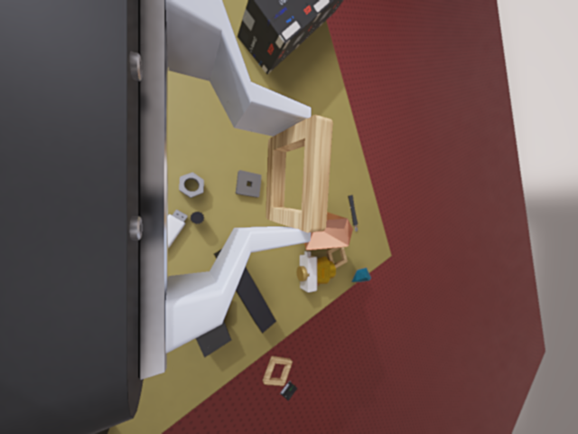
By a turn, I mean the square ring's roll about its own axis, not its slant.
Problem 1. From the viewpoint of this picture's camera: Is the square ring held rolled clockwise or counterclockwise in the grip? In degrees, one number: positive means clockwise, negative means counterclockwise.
7
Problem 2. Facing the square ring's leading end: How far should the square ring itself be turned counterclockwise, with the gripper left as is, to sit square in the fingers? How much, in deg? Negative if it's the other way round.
-7
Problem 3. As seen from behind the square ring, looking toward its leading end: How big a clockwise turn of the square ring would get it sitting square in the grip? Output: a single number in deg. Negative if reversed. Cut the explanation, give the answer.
-7
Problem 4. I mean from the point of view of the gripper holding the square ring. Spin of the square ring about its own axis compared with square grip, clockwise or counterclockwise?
clockwise
